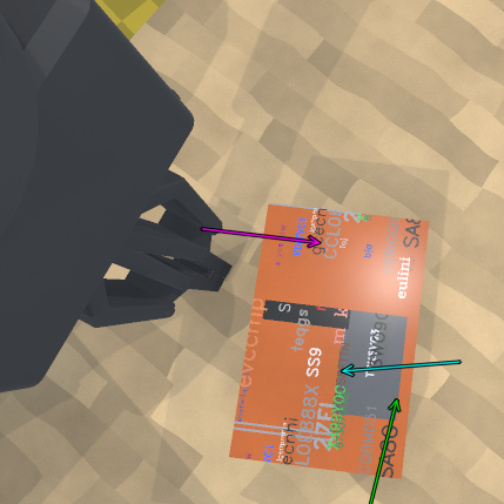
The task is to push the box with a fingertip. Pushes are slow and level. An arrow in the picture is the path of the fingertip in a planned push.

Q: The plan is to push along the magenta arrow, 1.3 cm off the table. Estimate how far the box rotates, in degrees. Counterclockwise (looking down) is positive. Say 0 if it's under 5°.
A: -21
